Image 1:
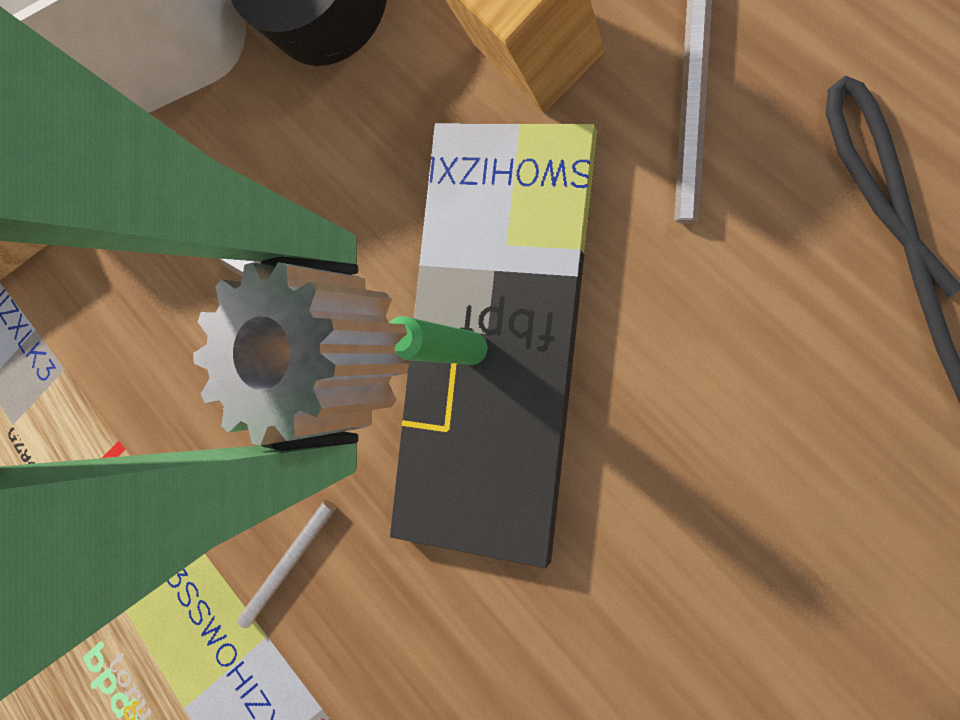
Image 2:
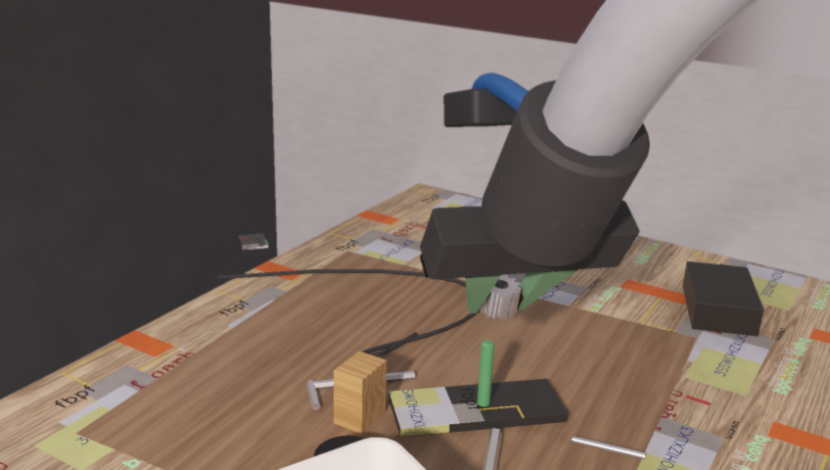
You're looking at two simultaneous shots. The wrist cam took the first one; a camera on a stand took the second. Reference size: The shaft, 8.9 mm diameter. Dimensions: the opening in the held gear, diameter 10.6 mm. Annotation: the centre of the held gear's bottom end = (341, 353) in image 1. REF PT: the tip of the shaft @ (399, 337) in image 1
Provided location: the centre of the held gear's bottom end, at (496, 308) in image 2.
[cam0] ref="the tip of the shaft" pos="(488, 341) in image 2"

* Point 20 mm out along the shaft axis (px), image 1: (352, 330)
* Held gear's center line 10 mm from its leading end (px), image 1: (302, 353)
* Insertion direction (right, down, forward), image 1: [0.30, 0.04, 0.95]
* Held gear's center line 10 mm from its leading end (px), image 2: (498, 295)
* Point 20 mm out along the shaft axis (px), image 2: (490, 315)
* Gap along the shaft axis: 24.2 mm
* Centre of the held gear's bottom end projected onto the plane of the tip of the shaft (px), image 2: (493, 340)
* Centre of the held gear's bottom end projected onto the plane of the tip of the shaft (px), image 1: (399, 357)

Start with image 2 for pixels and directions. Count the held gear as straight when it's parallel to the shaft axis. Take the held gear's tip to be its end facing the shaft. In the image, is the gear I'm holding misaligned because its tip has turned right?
No

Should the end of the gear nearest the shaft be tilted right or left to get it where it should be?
right

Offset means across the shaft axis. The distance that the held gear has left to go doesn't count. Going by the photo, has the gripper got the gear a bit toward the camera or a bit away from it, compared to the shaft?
A bit away from the camera, 1.9 mm.

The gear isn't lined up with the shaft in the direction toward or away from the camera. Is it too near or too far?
Too far

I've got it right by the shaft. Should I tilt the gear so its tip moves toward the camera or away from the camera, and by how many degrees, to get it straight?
Tip toward the camera, 6°

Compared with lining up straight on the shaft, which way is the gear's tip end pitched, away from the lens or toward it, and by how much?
Away from the lens, 6°

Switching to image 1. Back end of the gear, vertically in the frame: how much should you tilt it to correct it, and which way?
3°, up
